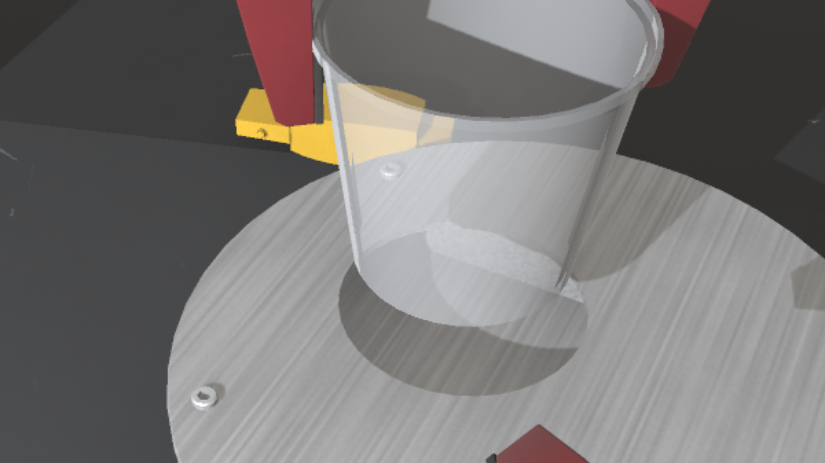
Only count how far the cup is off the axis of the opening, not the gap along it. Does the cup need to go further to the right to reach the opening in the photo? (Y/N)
Y

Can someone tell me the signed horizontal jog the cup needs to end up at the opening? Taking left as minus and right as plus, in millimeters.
+1.2 mm

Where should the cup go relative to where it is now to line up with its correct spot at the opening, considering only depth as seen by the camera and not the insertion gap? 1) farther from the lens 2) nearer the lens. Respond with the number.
1

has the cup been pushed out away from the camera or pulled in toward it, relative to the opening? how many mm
pulled in toward the camera, 4.2 mm
